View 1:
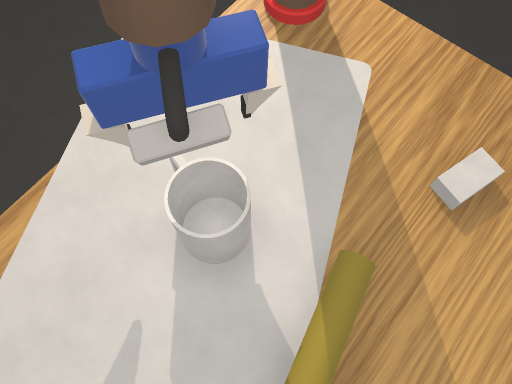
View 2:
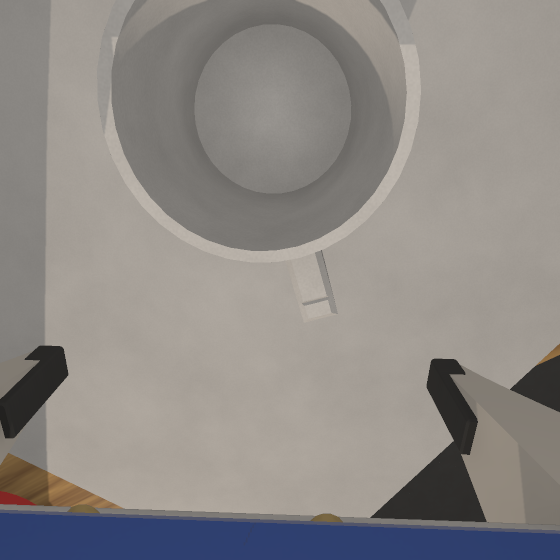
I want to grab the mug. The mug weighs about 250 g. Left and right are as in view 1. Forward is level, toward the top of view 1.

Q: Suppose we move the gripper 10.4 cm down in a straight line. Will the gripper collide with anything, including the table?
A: Yes.
